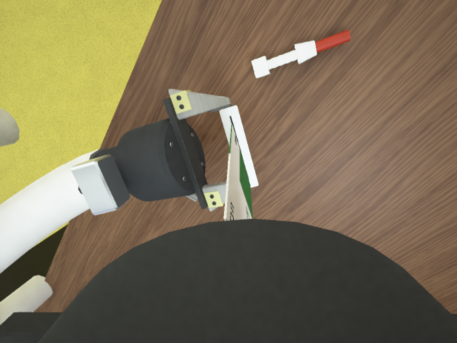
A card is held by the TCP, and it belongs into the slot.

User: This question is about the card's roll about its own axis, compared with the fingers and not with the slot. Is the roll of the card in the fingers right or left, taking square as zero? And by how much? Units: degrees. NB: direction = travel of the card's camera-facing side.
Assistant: 15.3° left
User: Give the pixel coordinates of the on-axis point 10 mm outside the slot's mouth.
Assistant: [240, 152]
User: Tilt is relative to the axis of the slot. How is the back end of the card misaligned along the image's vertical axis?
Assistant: Tilted down
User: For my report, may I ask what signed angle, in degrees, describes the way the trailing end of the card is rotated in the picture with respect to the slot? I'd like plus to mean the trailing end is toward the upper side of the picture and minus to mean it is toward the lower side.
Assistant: -18.1°
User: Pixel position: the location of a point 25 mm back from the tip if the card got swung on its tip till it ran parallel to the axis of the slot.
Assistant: [243, 166]
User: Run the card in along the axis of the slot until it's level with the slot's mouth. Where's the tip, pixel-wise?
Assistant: [241, 153]
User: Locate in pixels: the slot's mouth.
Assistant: [239, 149]
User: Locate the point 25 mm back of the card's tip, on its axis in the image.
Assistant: [242, 177]
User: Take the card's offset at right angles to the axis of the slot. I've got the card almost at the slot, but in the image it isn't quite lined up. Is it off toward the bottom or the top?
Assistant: bottom
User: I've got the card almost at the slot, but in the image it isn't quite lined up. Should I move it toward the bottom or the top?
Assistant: top
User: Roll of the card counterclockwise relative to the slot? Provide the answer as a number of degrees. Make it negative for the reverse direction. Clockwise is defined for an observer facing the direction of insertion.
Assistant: -0.5
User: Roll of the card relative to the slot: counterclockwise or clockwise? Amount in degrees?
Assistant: 0.5° clockwise
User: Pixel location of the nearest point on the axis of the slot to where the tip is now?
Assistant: [240, 153]
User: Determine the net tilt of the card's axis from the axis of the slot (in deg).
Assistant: 18.1
